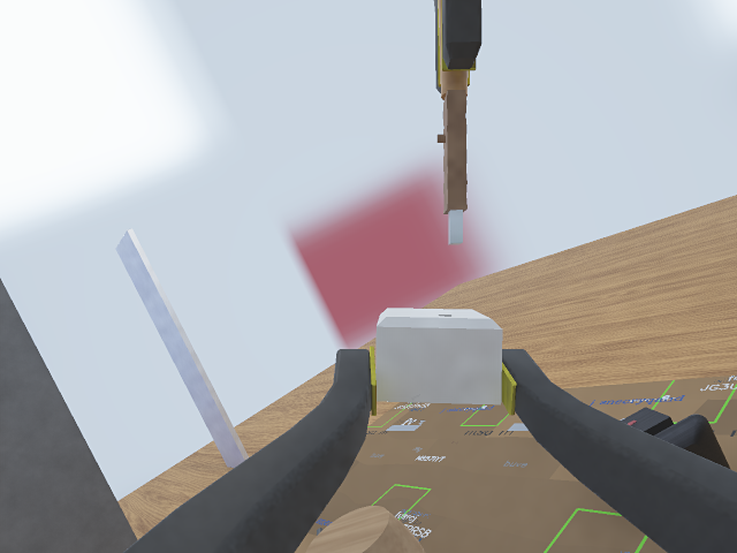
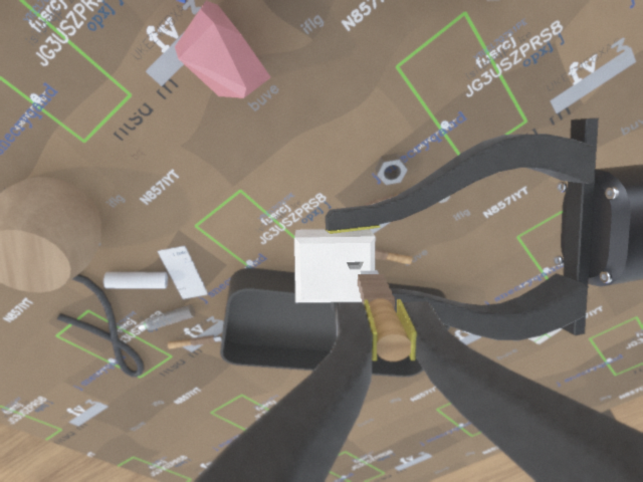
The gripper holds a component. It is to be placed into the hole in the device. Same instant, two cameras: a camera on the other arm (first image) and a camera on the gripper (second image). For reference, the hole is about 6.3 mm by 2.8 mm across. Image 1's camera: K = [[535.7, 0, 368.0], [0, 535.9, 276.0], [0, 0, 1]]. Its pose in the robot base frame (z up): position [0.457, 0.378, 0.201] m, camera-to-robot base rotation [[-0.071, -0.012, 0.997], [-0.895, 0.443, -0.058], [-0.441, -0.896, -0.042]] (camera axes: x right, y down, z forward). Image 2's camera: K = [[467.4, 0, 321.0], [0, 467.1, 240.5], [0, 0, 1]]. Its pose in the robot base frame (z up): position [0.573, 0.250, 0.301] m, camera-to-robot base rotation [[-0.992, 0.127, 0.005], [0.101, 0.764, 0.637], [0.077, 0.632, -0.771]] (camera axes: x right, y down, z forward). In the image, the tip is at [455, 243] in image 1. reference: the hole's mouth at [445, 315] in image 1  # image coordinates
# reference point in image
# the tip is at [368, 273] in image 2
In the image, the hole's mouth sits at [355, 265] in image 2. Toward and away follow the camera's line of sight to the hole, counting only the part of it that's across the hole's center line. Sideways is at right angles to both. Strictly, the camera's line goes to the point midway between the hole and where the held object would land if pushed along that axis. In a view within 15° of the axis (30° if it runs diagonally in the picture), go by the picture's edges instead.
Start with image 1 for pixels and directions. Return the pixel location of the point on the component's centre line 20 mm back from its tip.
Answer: [454, 141]
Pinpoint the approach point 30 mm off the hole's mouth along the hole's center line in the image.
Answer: [448, 166]
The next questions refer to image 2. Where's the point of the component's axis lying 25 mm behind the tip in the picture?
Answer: [378, 302]
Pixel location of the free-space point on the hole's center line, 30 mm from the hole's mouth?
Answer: [364, 293]
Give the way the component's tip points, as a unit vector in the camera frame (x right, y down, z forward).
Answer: [-0.01, -0.24, 0.97]
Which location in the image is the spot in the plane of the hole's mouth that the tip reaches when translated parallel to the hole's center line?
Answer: [363, 262]
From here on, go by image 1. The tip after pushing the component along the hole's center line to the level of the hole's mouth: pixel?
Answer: [453, 316]
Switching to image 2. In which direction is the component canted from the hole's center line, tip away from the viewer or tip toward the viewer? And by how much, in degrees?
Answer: 1° toward
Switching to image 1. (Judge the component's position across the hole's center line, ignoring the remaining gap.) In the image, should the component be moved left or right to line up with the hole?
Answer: Left
